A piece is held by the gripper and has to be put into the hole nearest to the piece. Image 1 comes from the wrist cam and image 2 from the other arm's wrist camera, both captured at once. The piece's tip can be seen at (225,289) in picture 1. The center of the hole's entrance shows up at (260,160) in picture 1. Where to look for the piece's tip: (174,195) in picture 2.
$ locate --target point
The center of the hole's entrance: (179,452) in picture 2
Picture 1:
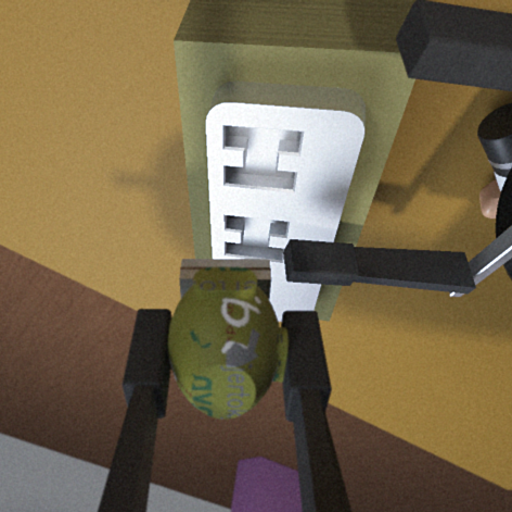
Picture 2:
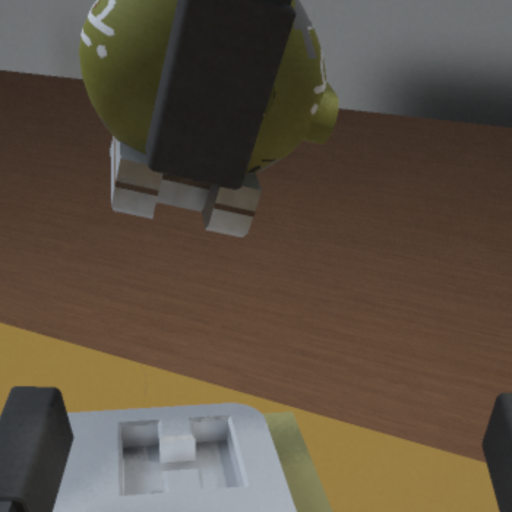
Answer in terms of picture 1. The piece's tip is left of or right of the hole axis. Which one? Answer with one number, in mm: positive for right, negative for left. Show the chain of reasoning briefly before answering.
Tip at (225,289), hole at (260,160)
Gap along the axis ≈ 67.7 mm
Pushed straight in, it lands at (252,159)
Its miss has a component of 8.1 px left
Scale that way ≈ 2.37 px/mm
Offset = 8.1 / 2.37 = 3.4 mm
=> -3.4

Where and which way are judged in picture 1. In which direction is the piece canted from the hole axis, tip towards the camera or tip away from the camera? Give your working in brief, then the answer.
If it were straight, the piece would be seen about 56° from end-on
It's seen about 41° from end-on
Its rear end leans 56 - 41 = 15° towards the camera, so its tip points away from the camera
=> Away

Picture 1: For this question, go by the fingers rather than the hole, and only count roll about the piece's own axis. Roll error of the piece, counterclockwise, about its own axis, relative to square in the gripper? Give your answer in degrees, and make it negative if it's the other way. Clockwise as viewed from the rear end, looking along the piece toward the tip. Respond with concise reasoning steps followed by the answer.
Across its tip, its midline runs from (186,289) to (264,290)
Square in the fingers, that would run from (186,289) to (264,290)
So it's rolled about 0°
=> 0

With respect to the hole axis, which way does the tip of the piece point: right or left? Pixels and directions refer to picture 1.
Left
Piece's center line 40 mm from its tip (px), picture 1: (223,382)
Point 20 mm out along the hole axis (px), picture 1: (253,194)
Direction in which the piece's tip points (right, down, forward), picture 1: [0.05, -0.70, 0.71]
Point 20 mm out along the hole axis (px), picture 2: (178,388)
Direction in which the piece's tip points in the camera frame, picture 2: [-0.29, 0.74, 0.60]
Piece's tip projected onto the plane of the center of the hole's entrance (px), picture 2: (179,444)
